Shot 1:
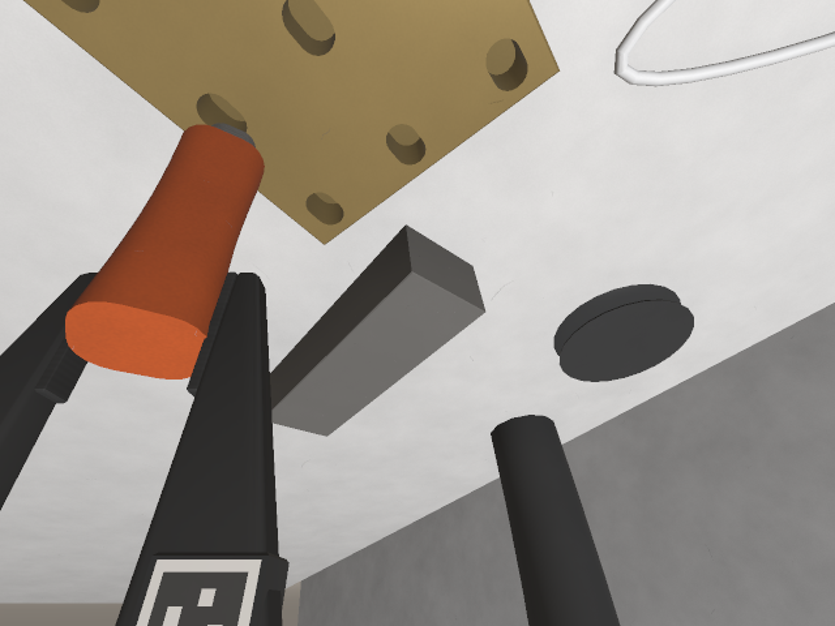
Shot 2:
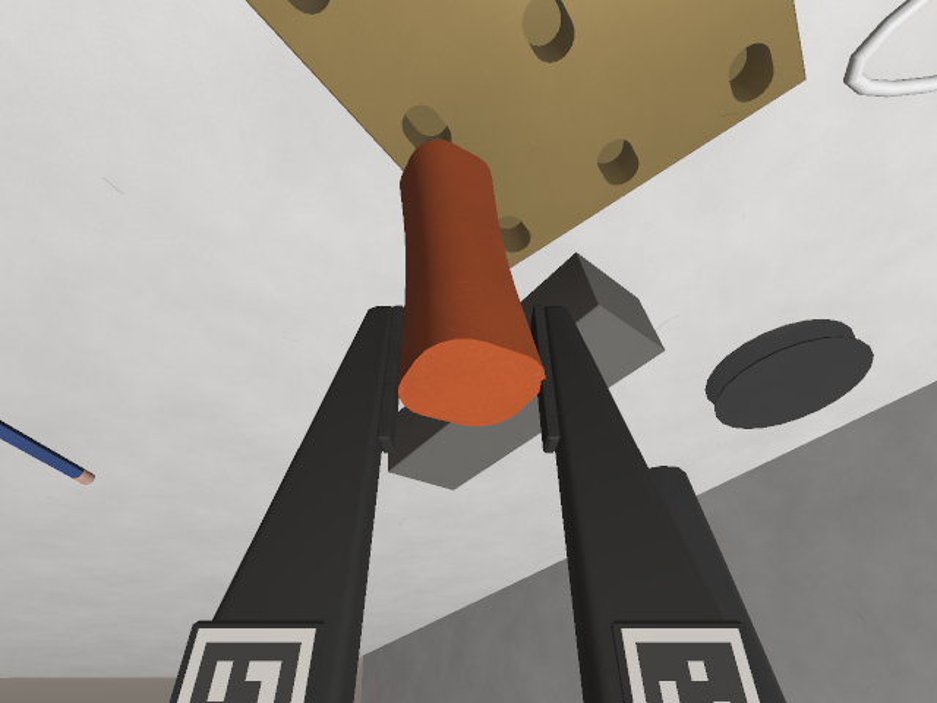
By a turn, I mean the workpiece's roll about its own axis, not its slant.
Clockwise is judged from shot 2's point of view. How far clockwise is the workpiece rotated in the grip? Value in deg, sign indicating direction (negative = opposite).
30

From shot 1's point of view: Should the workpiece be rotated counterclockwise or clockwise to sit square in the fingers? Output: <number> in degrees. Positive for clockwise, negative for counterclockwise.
-30
